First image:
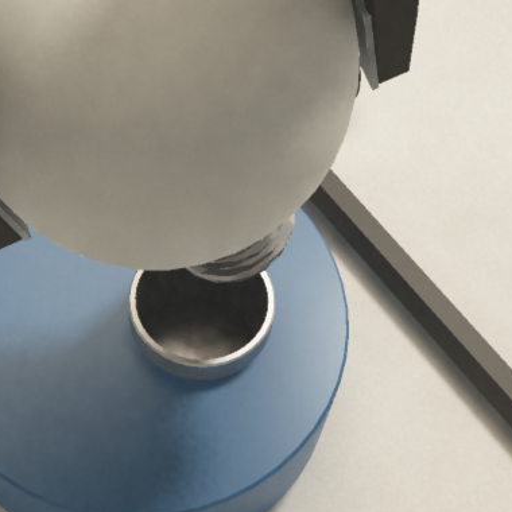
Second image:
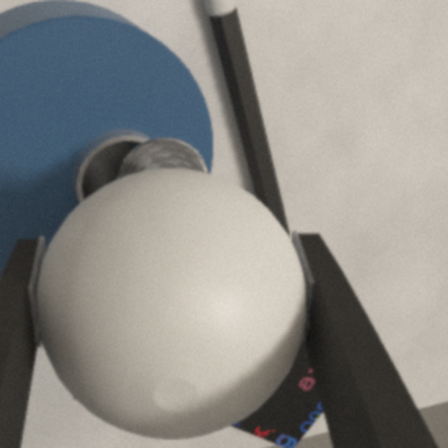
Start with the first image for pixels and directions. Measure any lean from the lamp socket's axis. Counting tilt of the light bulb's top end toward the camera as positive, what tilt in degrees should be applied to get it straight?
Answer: -11°

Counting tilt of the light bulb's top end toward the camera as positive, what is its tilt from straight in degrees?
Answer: 11°

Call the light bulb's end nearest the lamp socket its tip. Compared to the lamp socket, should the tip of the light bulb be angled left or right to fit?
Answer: Left.

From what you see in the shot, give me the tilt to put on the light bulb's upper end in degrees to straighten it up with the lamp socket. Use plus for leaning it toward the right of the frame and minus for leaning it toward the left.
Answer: 13°

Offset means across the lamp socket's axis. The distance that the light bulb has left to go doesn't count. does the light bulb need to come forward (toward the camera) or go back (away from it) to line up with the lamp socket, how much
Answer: forward, 9 mm

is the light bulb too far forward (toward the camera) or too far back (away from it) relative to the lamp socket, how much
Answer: too far back, 9 mm

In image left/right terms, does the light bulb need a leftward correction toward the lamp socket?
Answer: Yes

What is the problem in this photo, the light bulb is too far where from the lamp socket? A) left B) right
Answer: B

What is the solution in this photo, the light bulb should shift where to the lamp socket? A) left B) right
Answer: A
